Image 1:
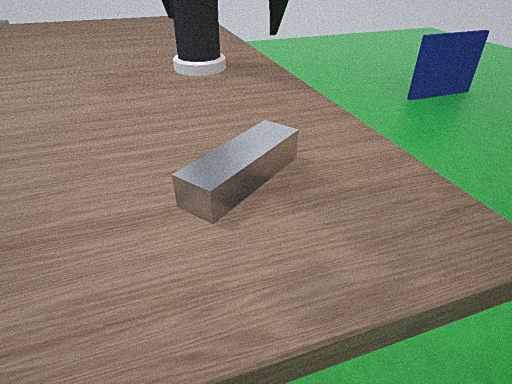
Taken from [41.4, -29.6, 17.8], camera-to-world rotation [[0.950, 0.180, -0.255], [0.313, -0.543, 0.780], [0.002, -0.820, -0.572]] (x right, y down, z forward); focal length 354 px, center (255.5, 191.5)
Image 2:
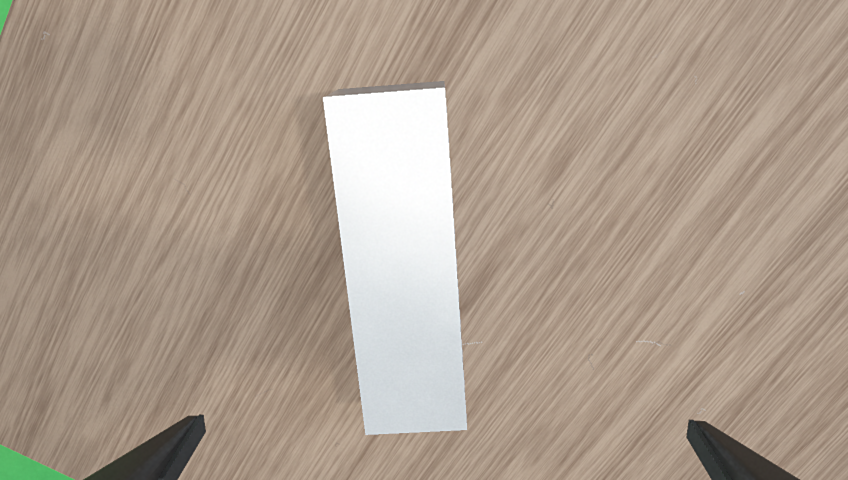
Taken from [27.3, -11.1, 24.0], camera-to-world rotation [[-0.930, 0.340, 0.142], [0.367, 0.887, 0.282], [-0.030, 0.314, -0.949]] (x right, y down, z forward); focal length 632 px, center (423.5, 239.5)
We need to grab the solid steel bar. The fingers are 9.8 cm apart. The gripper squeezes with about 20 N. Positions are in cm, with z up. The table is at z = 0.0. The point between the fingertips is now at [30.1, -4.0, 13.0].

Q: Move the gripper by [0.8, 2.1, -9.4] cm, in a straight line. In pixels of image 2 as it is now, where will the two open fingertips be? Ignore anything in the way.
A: [307, 321] and [582, 322]

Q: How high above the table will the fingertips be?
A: 3.6 cm

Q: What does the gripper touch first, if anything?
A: Nothing
